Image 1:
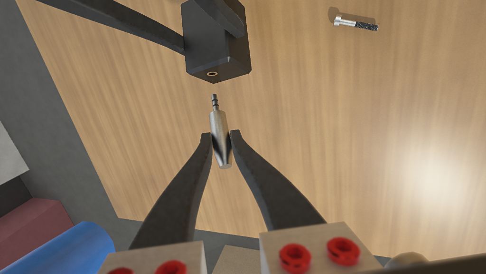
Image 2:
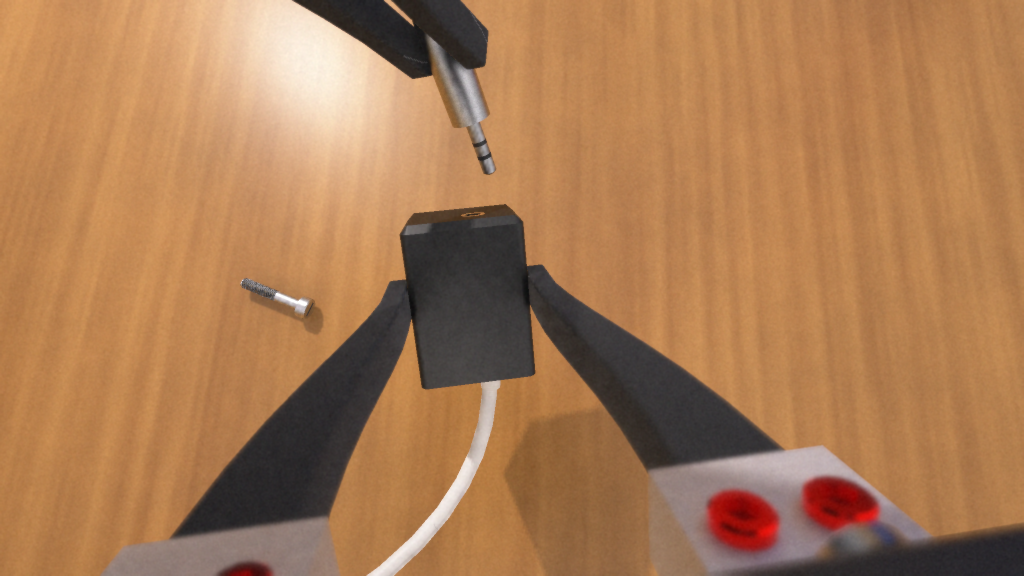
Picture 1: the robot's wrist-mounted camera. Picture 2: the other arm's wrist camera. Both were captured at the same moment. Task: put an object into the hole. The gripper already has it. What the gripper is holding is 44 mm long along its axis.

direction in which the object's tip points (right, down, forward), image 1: [-0.18, -0.86, 0.47]
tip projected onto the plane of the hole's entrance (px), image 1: (212, 80)

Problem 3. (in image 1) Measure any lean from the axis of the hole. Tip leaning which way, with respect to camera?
Away from the camera.

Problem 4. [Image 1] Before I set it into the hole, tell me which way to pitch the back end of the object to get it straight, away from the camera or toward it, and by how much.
Away from the camera by 22°
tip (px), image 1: (213, 95)
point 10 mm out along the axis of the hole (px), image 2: (468, 172)
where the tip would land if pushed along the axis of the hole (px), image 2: (493, 208)
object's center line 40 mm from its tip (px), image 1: (224, 158)
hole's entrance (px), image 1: (212, 73)
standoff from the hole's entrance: 8.9 mm
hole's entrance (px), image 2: (472, 214)
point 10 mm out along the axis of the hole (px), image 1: (213, 91)
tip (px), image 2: (490, 172)

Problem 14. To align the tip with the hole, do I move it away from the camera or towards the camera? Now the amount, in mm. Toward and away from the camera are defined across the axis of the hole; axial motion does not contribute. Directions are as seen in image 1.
towards, 10.0 mm

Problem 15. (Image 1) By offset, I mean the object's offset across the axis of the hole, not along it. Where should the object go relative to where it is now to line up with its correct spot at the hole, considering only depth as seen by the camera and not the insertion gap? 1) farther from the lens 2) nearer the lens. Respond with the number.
2
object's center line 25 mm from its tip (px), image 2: (454, 72)

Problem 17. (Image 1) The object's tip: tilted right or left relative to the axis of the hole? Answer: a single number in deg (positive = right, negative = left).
-3

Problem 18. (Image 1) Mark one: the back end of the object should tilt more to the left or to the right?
left
